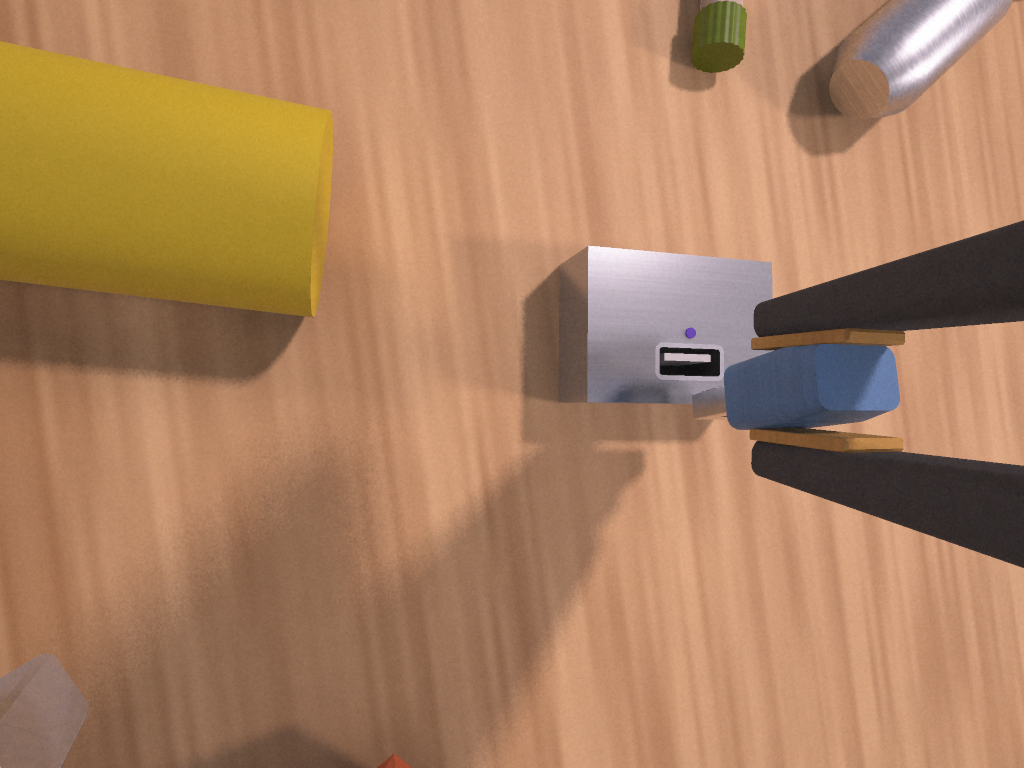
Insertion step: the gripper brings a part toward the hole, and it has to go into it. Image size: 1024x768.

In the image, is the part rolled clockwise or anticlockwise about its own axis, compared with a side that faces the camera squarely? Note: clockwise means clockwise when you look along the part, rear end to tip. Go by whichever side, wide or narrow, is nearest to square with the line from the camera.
Clockwise

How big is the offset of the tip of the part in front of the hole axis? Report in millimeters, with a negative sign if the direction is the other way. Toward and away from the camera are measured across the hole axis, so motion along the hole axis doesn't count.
-2

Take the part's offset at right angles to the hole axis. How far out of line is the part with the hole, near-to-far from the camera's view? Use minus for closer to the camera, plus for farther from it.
+2 mm

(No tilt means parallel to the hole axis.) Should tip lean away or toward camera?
toward

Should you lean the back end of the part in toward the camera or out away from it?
away

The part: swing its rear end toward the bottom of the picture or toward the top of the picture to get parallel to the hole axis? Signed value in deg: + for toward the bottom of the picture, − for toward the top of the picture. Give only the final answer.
7

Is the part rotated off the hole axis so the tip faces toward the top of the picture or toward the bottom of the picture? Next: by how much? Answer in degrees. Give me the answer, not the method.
7 degrees down
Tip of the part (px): x=722, y=407
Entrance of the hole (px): x=690, y=362
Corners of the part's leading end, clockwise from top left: x=691, y=394, x=752, y=394, x=754, y=419, x=692, y=419
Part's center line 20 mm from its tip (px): x=799, y=390
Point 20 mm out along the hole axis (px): x=762, y=352
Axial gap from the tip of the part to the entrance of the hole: 5 mm
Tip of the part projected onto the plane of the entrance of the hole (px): x=705, y=407
